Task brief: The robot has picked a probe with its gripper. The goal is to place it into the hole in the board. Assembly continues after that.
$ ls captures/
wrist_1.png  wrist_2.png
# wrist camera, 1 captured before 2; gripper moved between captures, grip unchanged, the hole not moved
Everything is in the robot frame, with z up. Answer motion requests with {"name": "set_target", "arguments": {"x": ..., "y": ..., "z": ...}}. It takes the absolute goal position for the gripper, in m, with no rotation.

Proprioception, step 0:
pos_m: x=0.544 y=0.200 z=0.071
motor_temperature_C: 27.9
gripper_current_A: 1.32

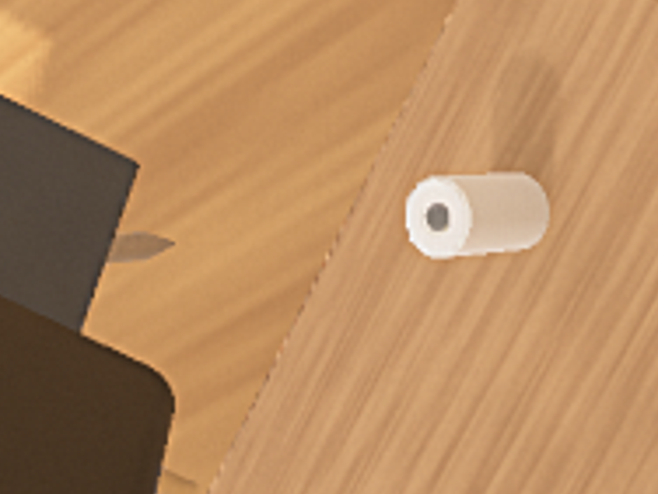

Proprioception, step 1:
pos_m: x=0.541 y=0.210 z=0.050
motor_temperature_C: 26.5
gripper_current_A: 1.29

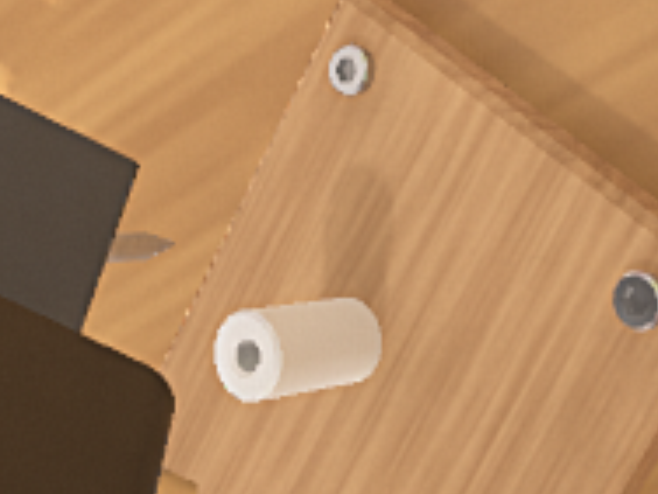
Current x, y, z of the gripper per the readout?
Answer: x=0.541 y=0.210 z=0.050
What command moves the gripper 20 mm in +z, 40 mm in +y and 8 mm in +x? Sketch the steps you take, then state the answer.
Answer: Now at x=0.541 y=0.210 z=0.050
Move by x=0.008 y=0.040 z=0.020
x: 0.541 + 0.008 = 0.549
y: 0.210 + 0.040 = 0.250
z: 0.050 + 0.020 = 0.070
Final answer: {"name": "set_target", "arguments": {"x": 0.549, "y": 0.250, "z": 0.070}}
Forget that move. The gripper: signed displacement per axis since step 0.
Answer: x=-0.003 y=0.010 z=-0.021
